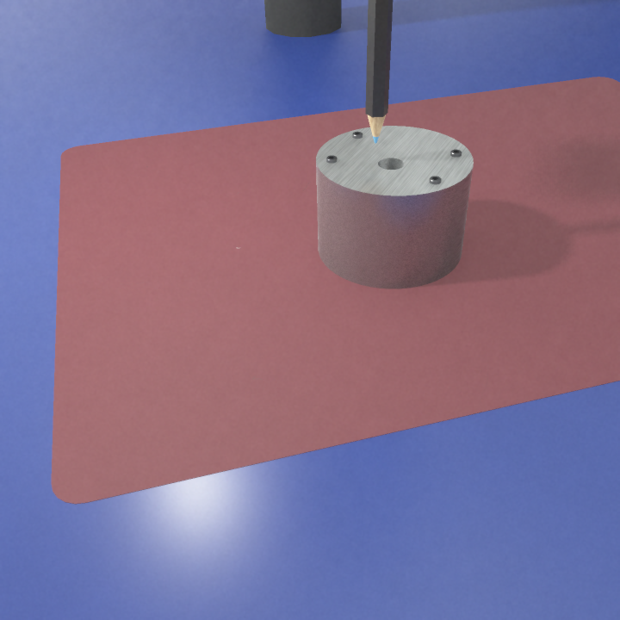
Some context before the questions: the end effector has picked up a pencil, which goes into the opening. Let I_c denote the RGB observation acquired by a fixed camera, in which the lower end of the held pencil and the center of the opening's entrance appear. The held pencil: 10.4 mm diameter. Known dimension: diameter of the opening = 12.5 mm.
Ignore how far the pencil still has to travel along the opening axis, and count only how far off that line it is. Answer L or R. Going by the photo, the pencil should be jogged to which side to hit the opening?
R

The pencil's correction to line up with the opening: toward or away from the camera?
Toward
